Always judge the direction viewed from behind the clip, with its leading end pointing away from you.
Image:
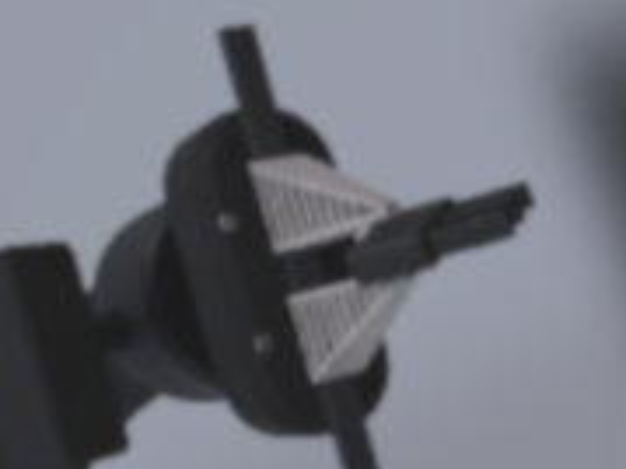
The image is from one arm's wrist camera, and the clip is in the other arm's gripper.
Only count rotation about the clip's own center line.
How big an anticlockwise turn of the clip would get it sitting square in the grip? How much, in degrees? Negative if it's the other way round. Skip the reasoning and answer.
+19
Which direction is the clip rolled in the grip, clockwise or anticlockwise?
clockwise
